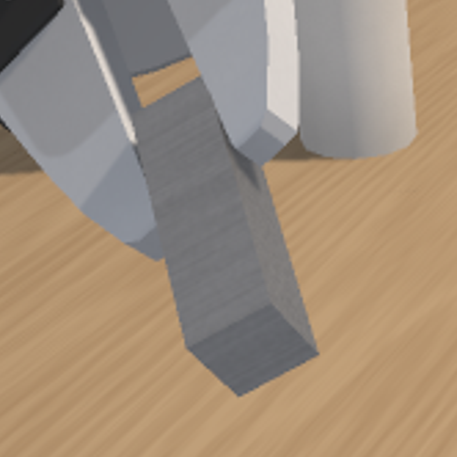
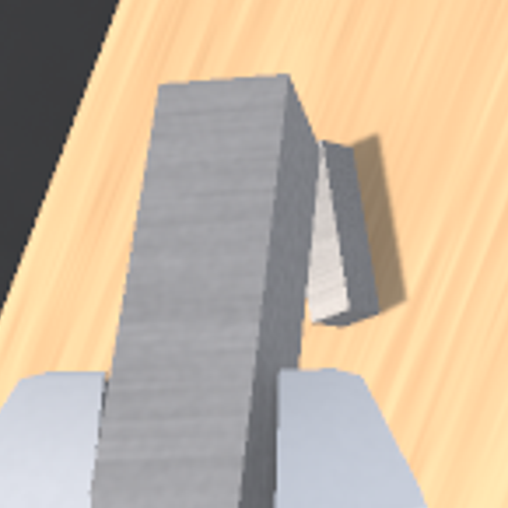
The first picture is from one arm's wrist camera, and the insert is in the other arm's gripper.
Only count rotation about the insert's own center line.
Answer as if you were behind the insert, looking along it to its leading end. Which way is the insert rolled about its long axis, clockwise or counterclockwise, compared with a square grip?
Counterclockwise
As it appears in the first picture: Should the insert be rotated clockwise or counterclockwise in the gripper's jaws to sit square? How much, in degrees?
13° counterclockwise
